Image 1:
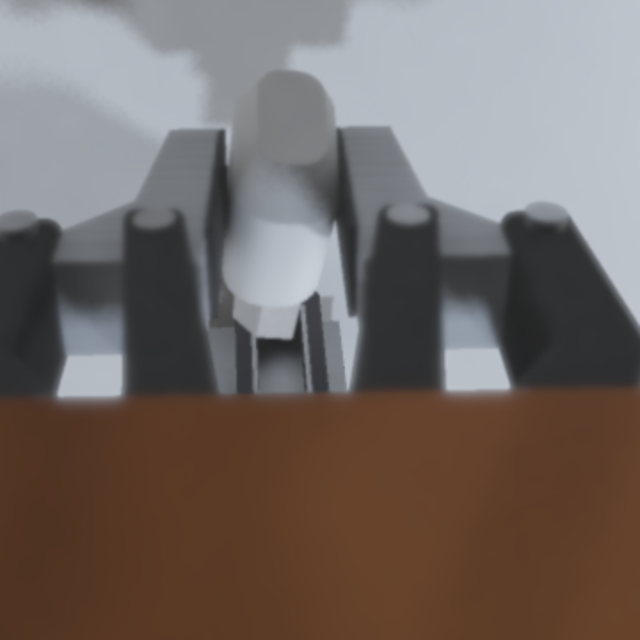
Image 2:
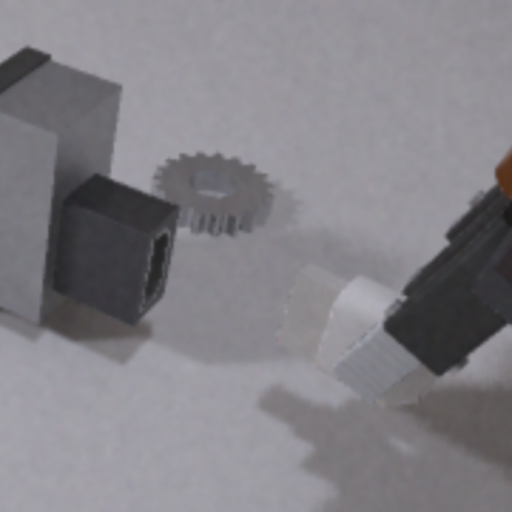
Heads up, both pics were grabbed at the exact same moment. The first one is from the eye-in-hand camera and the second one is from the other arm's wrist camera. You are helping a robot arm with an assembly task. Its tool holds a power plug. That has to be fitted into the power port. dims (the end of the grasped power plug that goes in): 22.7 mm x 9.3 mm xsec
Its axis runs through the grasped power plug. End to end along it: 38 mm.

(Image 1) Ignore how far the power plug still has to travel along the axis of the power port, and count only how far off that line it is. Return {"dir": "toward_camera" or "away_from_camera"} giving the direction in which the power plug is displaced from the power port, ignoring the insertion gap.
{"dir": "toward_camera"}

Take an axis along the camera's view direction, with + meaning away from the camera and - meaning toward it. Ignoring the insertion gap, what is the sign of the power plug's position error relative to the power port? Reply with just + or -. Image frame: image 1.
-

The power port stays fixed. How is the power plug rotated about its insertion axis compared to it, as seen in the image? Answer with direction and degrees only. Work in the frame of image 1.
clockwise 2.6 degrees

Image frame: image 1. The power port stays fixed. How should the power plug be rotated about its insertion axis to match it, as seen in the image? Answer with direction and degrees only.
counterclockwise 2.6 degrees

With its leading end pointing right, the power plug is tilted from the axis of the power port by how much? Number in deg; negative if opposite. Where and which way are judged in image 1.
-7.5

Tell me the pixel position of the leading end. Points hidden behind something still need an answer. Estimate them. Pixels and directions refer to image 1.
[262, 277]

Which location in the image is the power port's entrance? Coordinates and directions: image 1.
[280, 359]

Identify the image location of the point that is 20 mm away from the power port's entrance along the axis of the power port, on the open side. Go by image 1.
[279, 305]

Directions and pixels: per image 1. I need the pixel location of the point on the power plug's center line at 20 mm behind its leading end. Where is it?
[276, 200]

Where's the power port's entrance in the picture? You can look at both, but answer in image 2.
[156, 267]

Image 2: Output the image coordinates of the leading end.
[295, 300]

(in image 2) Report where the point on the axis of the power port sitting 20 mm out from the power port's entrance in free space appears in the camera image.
[223, 296]

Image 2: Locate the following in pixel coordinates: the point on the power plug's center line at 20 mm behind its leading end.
[366, 336]

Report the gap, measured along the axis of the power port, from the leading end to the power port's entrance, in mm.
38

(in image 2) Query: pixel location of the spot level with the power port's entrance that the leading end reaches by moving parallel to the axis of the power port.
[164, 246]

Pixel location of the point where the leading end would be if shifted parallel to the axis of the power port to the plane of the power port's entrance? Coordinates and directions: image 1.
[267, 384]

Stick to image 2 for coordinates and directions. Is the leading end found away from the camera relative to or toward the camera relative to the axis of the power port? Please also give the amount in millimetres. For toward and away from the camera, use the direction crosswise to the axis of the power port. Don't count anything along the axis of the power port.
1 mm toward

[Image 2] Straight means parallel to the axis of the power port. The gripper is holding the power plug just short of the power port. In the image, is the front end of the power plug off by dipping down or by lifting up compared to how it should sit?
up

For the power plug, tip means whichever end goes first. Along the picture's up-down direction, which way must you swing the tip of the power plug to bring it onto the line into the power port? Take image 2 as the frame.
Downward
